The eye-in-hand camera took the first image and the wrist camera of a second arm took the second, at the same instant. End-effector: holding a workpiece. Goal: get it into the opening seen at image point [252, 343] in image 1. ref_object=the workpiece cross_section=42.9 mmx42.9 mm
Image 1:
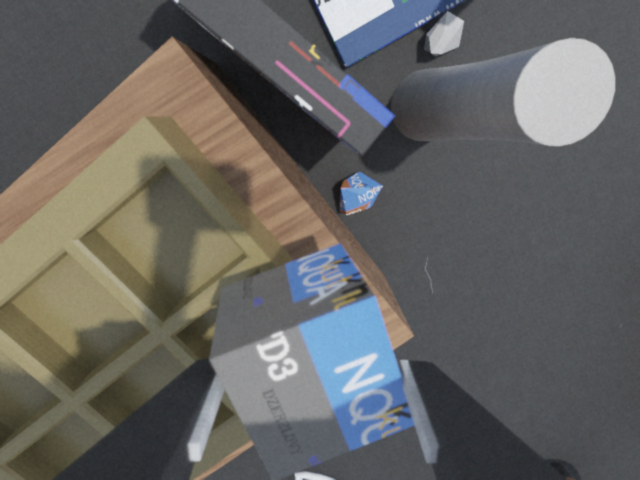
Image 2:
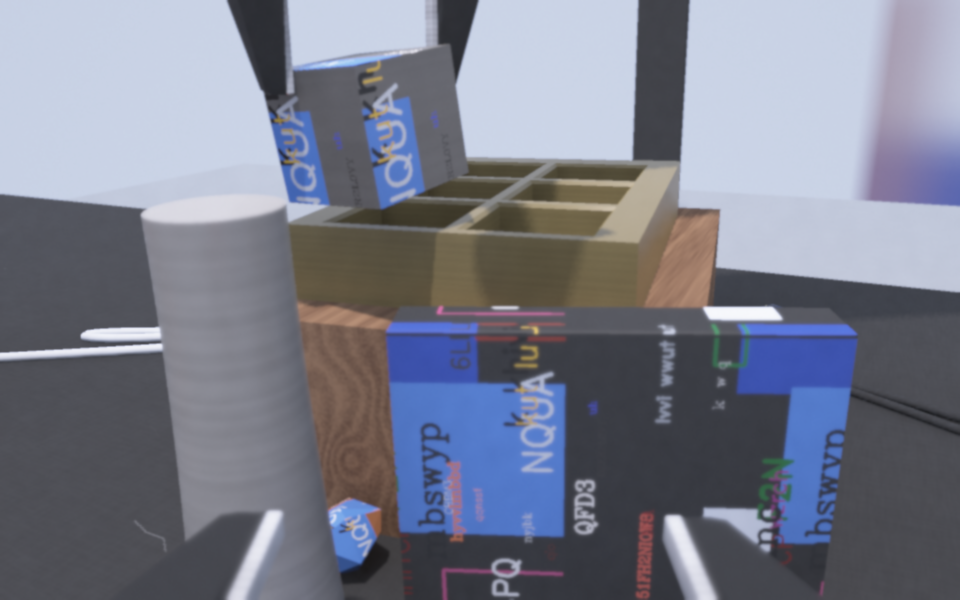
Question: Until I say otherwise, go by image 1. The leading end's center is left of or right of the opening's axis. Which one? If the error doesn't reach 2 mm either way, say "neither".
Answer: right
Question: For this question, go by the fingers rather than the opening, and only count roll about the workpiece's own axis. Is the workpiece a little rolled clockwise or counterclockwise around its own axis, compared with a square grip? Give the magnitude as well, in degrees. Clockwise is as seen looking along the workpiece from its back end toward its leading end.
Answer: 20 degrees counterclockwise
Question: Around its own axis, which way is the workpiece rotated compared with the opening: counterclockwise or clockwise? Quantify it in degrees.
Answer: 19 degrees clockwise
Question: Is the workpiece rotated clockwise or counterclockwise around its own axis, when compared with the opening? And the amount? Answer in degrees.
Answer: 19 degrees clockwise
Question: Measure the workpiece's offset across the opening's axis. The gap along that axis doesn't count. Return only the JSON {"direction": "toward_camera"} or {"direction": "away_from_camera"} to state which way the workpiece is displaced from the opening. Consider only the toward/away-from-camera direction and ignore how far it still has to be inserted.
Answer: {"direction": "toward_camera"}
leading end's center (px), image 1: [302, 317]
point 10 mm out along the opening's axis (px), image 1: [249, 358]
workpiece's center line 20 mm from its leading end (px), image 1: [309, 348]
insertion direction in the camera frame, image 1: [-0.03, -0.29, 0.96]
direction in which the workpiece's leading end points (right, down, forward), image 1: [-0.16, -0.30, 0.94]
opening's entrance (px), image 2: [408, 211]
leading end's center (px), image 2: [379, 187]
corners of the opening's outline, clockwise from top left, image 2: [327, 221], [380, 198], [482, 202], [441, 227]
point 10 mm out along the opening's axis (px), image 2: [406, 184]
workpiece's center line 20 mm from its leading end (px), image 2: [368, 128]
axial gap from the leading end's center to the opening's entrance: 14.0 mm
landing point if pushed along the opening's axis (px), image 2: [382, 228]
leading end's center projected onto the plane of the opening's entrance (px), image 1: [302, 300]
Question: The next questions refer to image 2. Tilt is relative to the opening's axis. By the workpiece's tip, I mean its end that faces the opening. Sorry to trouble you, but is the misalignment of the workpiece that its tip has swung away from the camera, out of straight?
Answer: Yes
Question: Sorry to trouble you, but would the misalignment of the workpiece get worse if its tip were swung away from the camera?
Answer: Yes
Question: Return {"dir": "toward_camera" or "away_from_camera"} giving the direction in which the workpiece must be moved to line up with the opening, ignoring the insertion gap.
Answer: {"dir": "away_from_camera"}
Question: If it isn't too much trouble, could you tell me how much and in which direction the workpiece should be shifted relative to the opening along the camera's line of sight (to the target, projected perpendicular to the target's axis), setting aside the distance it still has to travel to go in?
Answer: 26.0 mm away from the camera
